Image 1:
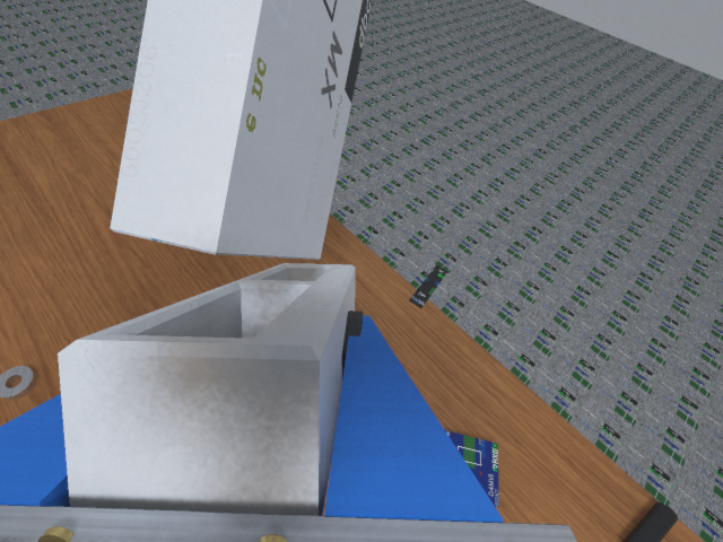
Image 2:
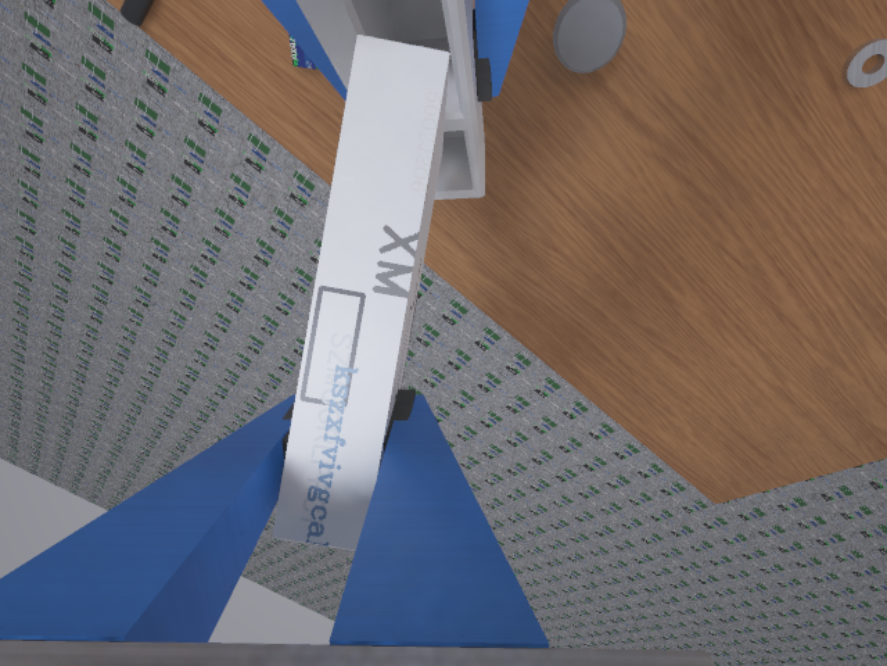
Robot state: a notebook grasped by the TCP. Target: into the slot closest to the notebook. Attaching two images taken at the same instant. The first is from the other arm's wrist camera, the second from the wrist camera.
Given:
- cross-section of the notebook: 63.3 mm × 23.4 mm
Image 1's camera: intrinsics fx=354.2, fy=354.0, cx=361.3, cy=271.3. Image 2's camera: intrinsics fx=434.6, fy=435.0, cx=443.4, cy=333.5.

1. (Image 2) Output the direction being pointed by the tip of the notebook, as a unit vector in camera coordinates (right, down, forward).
[0.17, -0.99, -0.01]

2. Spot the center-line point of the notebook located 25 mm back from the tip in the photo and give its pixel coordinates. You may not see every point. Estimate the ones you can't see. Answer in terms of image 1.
(262, 160)

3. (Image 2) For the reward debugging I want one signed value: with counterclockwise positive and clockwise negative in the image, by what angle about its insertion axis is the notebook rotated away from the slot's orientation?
-10.2°

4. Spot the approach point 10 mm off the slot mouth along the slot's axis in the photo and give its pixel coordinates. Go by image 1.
(242, 265)

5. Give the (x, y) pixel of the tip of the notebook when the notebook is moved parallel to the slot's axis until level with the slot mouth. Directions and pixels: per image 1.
(246, 301)

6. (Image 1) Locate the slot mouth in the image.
(242, 301)

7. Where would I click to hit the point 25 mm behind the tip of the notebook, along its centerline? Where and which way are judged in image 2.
(396, 182)

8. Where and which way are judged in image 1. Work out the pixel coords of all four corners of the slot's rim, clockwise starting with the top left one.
(120, 332), (240, 283), (306, 285), (246, 335)

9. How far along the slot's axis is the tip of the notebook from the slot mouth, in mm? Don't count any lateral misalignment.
14.6 mm

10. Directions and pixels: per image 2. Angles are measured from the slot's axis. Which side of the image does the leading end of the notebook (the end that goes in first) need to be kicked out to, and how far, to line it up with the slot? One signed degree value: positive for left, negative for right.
9.6°

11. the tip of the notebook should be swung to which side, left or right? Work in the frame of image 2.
left

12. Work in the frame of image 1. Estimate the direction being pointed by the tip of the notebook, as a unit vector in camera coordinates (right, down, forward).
[-0.20, 0.98, 0.06]

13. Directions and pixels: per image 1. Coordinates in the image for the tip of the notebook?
(245, 249)

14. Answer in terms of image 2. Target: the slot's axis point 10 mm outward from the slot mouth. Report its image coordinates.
(413, 92)

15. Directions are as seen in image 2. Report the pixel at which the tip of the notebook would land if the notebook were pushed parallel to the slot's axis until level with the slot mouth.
(409, 63)

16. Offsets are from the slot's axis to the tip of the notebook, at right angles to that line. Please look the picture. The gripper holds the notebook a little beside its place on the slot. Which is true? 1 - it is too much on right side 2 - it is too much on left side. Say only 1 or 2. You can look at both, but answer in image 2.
2

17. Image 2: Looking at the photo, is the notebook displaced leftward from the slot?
Yes

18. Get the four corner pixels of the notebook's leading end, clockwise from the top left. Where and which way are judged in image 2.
(359, 33), (448, 51), (441, 151), (385, 141)

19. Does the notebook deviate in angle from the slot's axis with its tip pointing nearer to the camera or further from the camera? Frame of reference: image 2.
nearer

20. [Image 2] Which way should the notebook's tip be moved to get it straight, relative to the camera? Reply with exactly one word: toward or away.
away

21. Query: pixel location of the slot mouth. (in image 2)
(413, 62)

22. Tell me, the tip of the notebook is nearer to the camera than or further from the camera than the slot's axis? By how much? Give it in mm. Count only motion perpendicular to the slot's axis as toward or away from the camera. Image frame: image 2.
further, 0.2 mm

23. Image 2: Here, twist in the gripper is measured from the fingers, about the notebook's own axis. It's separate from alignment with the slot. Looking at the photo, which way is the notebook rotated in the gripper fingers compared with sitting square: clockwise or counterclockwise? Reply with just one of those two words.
clockwise

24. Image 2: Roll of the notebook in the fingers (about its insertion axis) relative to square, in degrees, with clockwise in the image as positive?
3.2°

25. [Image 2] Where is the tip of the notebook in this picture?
(409, 106)
